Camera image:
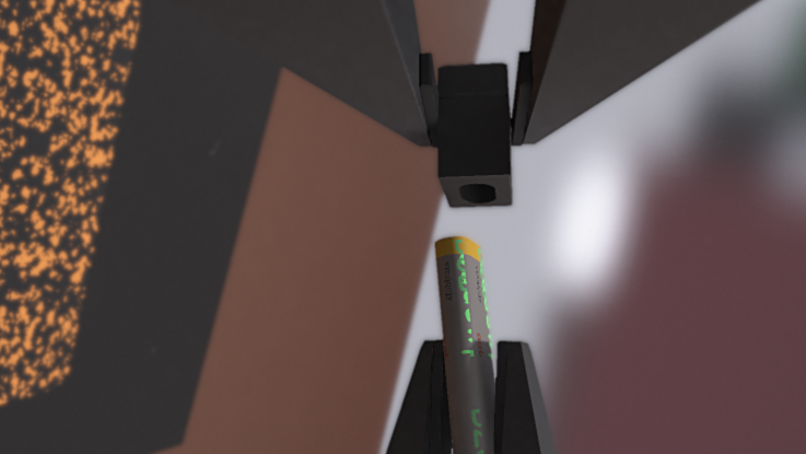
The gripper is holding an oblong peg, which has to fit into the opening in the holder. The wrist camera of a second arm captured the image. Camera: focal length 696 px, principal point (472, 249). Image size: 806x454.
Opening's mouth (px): (477, 193)
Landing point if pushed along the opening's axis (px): (457, 194)
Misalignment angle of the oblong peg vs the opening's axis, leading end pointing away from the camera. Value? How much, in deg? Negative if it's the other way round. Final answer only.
4
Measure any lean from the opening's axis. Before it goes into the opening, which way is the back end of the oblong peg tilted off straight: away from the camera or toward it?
The back end is tilted 4° toward the camera.
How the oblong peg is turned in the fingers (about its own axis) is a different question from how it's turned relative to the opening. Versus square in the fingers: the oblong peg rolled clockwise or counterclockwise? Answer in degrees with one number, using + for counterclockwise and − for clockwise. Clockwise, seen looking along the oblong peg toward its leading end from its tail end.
2
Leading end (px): (457, 245)
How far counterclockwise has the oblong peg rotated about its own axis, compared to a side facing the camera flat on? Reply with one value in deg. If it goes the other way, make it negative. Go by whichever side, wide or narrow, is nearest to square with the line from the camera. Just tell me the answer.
21
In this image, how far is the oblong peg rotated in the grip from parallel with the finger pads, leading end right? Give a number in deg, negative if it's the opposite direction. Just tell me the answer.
-10
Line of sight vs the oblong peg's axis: 72°
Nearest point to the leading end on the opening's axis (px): (478, 245)
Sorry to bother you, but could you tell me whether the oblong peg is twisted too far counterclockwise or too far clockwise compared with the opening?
Counterclockwise
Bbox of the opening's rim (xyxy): [458, 183, 496, 203]
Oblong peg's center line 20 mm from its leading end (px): (467, 346)
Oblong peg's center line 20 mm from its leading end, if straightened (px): (458, 348)
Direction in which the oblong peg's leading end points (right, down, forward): [-0.10, -0.95, 0.30]
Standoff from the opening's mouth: 10.6 mm
